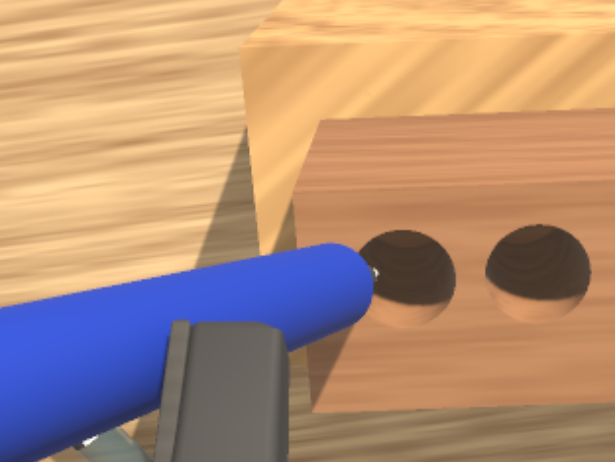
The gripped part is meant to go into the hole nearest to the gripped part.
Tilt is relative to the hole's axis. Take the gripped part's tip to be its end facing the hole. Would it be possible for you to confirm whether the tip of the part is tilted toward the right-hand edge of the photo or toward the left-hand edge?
It is tilted toward the right-hand edge.
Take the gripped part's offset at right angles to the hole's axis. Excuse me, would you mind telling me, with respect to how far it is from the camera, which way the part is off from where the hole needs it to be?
Too near the camera
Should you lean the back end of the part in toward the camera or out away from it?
away
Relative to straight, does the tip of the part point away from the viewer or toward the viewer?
away
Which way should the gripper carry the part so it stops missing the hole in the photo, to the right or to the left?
It should carry it to the right.
